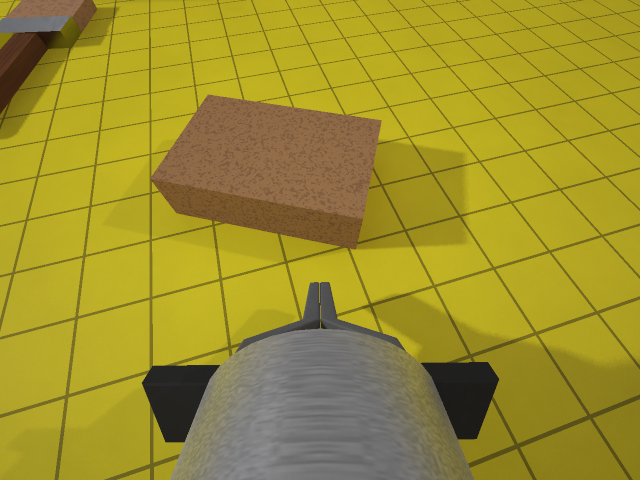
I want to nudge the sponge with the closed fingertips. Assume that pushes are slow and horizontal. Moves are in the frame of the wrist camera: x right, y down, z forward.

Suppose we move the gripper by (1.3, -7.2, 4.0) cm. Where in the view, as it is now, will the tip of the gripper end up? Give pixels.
(342, 152)

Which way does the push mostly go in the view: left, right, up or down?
up

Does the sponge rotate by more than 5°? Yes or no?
Yes
